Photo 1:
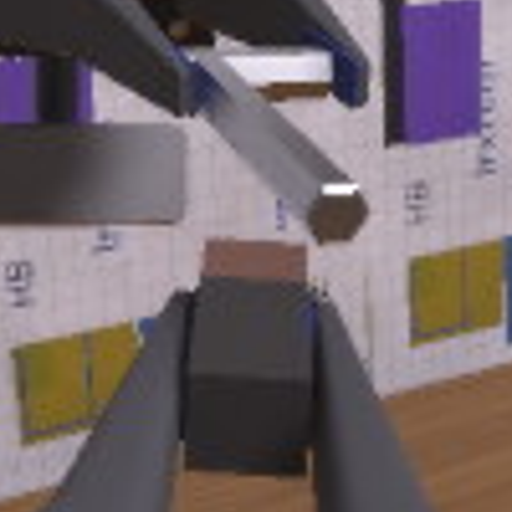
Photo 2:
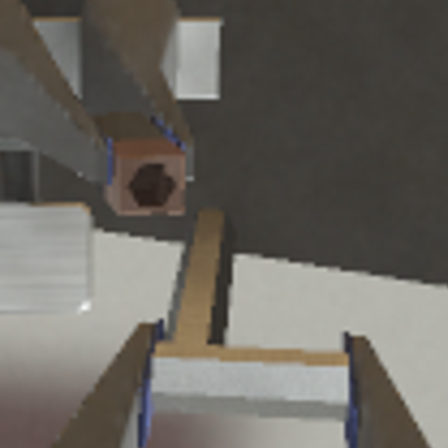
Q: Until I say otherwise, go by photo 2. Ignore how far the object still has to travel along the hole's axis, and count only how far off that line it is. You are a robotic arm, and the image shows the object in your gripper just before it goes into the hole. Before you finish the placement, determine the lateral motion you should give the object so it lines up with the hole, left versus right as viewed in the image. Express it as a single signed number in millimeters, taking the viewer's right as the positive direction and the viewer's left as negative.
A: -10 mm
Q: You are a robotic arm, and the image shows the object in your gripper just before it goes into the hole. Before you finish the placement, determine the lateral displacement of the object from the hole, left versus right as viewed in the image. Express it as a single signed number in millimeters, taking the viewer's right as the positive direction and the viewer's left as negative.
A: +10 mm
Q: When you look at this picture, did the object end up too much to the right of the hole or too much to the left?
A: right
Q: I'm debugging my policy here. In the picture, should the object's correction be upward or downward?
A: Upward
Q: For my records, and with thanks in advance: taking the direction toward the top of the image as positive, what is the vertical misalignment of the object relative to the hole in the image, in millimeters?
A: -8 mm
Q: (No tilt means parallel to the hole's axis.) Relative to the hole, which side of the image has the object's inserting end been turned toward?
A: Right
